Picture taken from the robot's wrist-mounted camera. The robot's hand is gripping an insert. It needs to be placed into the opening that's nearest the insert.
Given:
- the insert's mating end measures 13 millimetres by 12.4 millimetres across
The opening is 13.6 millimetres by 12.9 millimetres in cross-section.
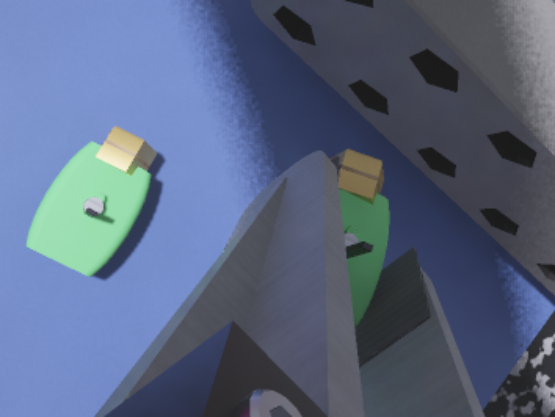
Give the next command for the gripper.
Swing the insert's back end 18° left and 7° away from the camera, pivoting on its tip. Shift the insert 1.4 mm right and 4.5 mm towards the camera. Then guide it straight in.
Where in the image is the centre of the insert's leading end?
(359, 163)
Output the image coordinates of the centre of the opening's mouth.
(435, 71)
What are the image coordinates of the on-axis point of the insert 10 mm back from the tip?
(347, 204)
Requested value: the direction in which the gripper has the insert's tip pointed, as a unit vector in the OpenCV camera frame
[0.24, -0.90, 0.37]
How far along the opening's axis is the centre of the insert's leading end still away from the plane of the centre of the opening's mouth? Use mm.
26.8 mm
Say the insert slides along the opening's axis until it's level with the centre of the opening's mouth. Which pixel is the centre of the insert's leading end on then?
(425, 74)
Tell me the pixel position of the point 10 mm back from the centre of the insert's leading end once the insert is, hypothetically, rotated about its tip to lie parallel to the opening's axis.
(332, 199)
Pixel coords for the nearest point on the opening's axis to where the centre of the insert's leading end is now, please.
(368, 162)
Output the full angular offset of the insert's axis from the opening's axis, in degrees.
19°
